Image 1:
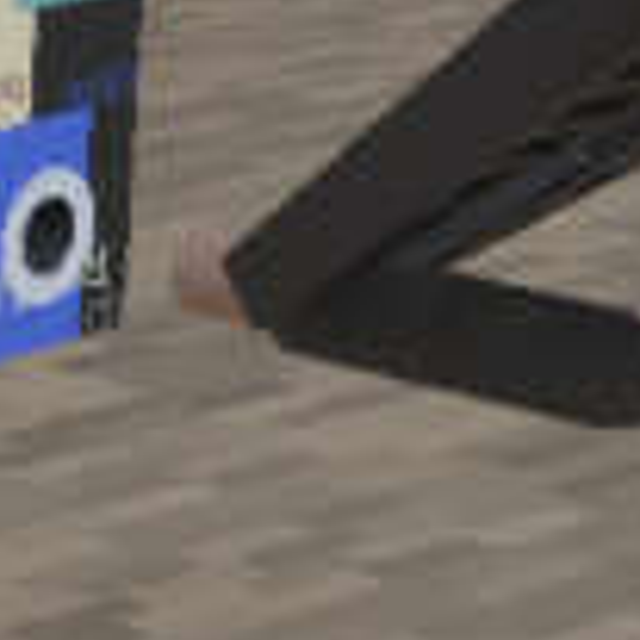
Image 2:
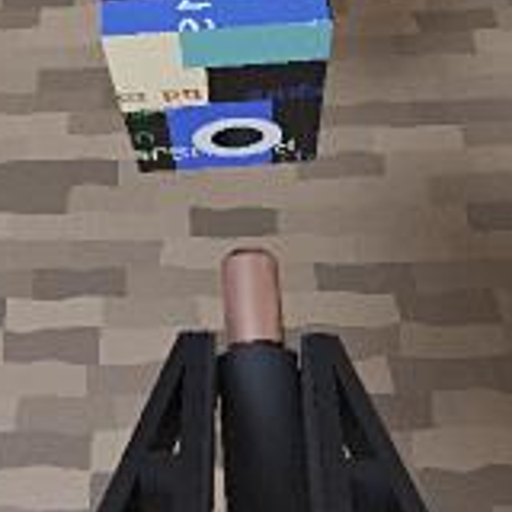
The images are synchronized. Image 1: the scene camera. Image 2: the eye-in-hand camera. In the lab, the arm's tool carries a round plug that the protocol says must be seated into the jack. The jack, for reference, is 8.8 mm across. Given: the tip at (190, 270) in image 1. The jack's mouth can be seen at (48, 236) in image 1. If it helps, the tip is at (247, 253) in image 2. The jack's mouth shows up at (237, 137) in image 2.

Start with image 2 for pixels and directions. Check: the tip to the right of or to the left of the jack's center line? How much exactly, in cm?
0.0 cm
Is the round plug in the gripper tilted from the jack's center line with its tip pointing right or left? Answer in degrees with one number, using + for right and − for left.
0.0
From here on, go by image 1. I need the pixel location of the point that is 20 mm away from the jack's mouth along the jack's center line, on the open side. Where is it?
(203, 272)
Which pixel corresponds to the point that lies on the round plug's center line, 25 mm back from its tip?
(397, 318)
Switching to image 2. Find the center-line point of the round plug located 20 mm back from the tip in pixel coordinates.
(261, 405)
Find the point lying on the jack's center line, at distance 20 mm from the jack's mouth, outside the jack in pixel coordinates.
(248, 264)
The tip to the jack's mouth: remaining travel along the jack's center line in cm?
1.8 cm
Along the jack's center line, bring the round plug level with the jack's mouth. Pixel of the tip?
(237, 137)
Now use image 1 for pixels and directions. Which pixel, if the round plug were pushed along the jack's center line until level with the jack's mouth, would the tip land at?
(48, 236)
